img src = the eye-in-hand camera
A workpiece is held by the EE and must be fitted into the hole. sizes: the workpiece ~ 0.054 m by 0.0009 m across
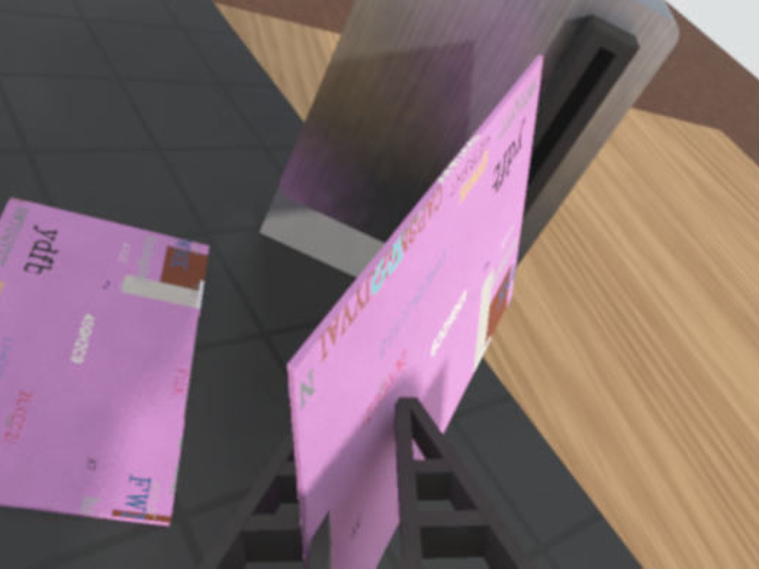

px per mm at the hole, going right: 4.9
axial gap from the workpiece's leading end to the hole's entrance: 9.6 mm
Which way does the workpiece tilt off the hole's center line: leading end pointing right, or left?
right
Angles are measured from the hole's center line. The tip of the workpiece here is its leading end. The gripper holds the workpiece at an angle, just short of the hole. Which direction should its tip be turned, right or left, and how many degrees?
Left, 14.5 degrees
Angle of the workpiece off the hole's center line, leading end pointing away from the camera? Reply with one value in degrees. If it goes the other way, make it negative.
1.5
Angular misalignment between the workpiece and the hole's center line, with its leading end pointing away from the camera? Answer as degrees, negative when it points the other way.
1.5
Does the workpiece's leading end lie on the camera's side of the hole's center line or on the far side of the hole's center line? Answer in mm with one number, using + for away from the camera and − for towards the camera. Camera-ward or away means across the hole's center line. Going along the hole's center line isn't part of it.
-0.9
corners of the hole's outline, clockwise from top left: (600, 48), (615, 55), (475, 266), (462, 260)
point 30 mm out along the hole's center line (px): (530, 249)
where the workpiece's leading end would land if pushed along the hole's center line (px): (524, 164)
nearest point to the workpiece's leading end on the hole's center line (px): (531, 191)
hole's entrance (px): (531, 168)
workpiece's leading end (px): (523, 187)
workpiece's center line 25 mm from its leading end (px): (484, 254)
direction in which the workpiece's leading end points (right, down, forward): [0.42, -0.49, 0.77]
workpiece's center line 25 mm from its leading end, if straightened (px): (521, 261)
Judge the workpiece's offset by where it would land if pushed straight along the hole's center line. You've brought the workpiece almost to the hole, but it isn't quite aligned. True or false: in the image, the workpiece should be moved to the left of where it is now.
False
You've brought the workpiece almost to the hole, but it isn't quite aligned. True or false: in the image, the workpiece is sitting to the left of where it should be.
True
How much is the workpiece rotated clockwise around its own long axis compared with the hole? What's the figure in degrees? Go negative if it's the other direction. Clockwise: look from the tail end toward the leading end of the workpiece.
-23.2
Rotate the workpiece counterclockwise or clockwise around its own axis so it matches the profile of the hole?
clockwise
